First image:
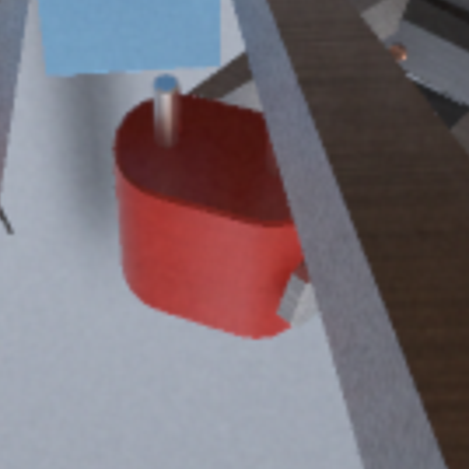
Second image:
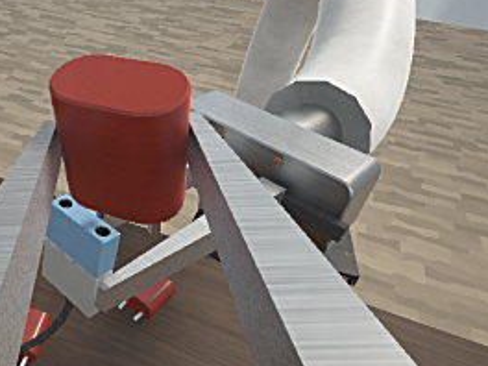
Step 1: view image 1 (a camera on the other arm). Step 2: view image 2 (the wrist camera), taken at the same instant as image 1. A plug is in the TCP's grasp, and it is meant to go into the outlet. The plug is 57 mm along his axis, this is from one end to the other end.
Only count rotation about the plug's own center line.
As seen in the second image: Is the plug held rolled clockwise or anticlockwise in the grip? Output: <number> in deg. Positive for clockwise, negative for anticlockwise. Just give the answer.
25
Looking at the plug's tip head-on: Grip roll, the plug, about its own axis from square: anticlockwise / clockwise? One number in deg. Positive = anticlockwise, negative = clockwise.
25
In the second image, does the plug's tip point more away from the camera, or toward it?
Away
